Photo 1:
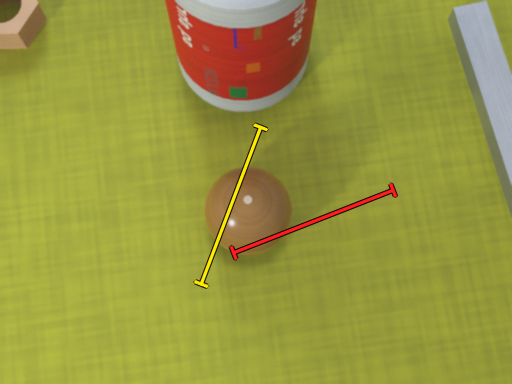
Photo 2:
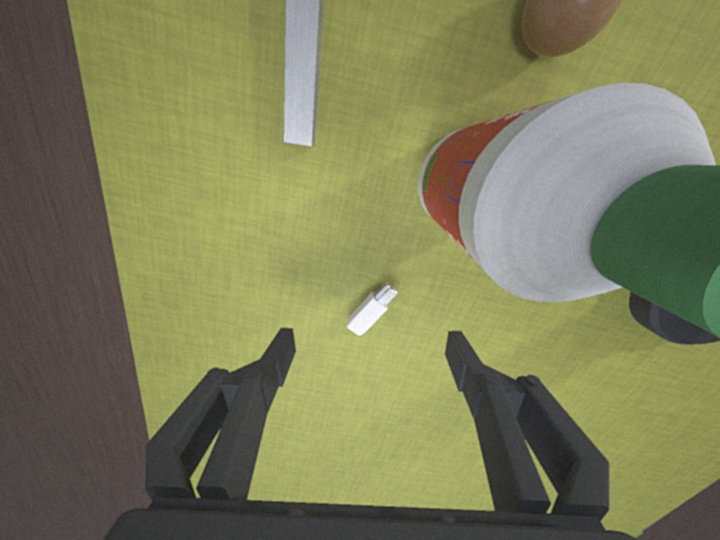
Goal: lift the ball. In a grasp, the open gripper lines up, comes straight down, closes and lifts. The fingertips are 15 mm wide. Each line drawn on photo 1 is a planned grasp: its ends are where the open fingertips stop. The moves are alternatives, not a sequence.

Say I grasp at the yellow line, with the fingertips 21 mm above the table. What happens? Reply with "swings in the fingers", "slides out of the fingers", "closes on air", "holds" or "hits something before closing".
hits something before closing

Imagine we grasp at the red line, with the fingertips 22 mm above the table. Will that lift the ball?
No
